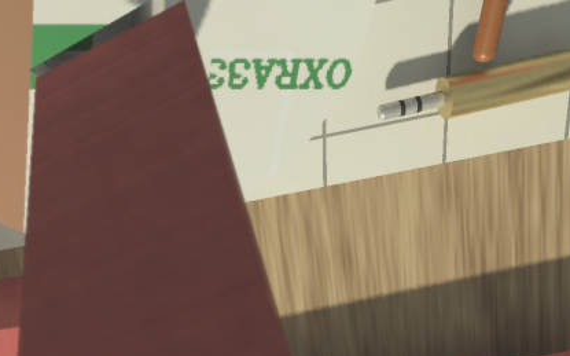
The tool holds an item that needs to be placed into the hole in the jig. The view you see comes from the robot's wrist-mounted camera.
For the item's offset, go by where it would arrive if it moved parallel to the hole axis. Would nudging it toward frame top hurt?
Yes

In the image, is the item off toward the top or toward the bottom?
Top

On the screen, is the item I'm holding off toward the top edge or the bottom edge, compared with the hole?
top

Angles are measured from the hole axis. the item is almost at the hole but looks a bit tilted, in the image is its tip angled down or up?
its tip is angled up.

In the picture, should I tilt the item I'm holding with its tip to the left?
Yes

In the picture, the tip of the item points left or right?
right
